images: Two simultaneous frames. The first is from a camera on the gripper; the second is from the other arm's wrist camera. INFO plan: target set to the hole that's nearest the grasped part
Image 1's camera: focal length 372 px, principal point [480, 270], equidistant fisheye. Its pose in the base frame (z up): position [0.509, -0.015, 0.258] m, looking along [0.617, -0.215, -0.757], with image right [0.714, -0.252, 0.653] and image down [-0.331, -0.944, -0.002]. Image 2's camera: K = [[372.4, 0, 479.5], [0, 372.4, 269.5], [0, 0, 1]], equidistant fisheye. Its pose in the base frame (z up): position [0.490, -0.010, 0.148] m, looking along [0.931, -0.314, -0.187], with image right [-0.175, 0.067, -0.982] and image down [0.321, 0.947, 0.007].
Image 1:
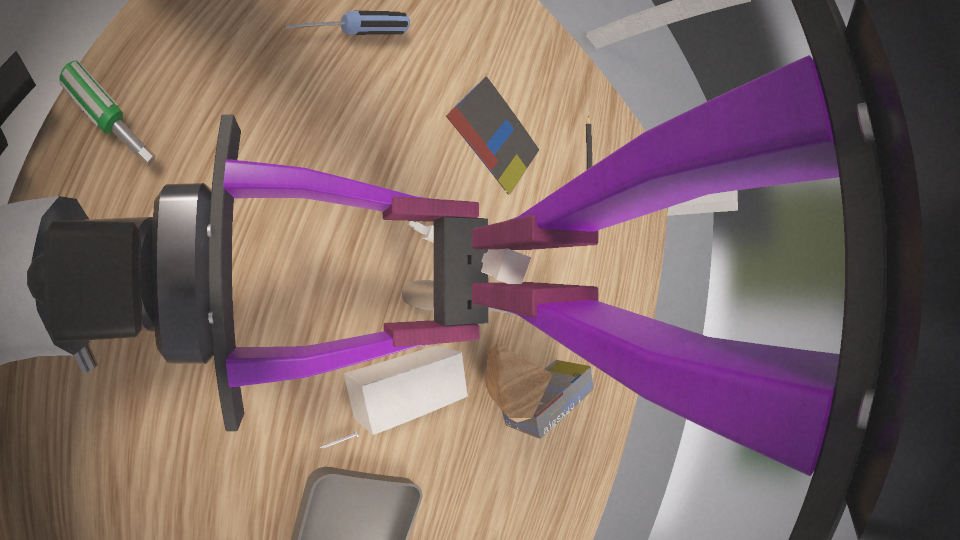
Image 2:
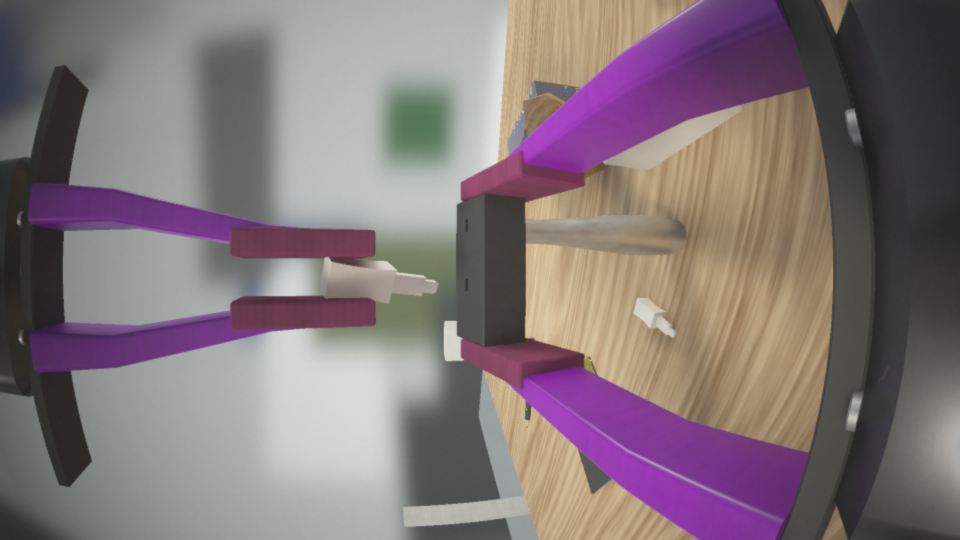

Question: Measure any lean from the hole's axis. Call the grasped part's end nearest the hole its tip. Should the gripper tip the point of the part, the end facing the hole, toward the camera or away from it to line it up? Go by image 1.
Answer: Toward the camera
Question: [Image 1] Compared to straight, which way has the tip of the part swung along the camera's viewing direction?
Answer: Away from the camera
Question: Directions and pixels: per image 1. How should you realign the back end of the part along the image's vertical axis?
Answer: Tilt it up
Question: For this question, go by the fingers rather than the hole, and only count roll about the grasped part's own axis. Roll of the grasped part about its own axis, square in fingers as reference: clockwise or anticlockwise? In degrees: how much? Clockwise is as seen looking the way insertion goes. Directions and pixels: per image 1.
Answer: Can't tell exactly from this view: probably between 22° clockwise and 6° anticlockwise. A closer look or another angle would help.
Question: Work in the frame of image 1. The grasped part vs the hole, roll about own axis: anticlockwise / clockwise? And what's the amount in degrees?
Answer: Hard to tell from this view: somewhere between 43° clockwise and 15° clockwise. I'd look again from closer, or from another side.
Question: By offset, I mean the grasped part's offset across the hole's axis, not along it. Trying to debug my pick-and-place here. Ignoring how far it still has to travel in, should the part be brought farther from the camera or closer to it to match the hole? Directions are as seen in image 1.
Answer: Closer
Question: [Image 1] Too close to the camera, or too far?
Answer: Too far.
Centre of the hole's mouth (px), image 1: [469, 259]
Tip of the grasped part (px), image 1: [484, 257]
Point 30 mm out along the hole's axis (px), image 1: [500, 258]
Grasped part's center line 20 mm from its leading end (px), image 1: [498, 262]
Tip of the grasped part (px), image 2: [436, 287]
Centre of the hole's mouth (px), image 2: [466, 285]
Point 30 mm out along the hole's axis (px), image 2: [379, 286]
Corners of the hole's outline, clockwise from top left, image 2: [465, 278], [468, 279], [468, 291], [465, 291]
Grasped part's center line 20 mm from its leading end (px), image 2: [381, 281]
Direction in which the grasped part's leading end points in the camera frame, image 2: [0.79, 0.11, 0.60]
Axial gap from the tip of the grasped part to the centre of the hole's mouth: 10.0 mm
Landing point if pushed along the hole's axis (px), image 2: [463, 286]
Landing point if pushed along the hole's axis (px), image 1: [474, 258]
